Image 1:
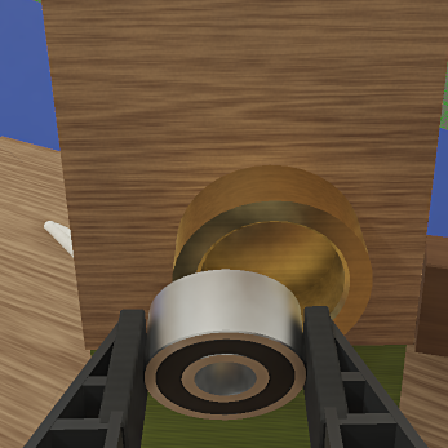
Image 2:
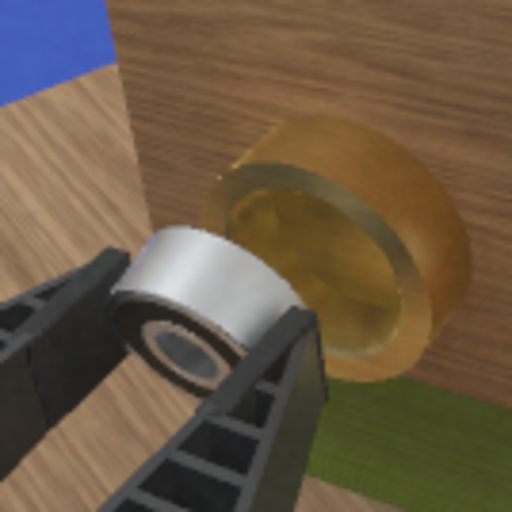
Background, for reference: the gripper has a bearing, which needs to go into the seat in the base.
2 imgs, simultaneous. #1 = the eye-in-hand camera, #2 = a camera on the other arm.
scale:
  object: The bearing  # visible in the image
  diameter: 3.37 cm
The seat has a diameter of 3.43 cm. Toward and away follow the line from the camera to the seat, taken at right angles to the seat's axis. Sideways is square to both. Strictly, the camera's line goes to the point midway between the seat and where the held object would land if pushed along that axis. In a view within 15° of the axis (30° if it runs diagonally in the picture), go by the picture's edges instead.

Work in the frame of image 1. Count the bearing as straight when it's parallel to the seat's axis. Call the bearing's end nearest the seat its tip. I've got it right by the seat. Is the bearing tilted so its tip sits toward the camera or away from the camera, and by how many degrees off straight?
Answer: Tip toward the camera, 13.3°
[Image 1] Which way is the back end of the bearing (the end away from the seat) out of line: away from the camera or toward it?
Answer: Away from the camera
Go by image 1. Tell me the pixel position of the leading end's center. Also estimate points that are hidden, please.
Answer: (225, 317)
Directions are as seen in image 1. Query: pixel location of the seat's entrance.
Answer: (272, 285)
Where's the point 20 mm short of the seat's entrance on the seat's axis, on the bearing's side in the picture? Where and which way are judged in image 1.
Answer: (278, 351)
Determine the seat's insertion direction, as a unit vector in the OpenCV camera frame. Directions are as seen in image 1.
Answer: [-0.02, -0.39, 0.92]
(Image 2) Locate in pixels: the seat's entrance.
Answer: (311, 276)
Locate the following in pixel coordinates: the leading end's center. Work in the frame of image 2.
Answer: (229, 293)
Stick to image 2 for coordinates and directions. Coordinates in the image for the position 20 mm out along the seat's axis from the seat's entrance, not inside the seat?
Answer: (248, 345)
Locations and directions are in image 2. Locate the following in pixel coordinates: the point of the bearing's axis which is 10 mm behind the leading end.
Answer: (200, 336)
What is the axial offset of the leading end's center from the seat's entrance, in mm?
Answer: 9.4
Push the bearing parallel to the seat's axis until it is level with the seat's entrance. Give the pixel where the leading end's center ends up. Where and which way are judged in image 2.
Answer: (259, 263)
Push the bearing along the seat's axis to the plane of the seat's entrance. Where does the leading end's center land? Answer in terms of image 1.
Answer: (225, 288)
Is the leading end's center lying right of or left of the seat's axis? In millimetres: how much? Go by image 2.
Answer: 8.3 mm left
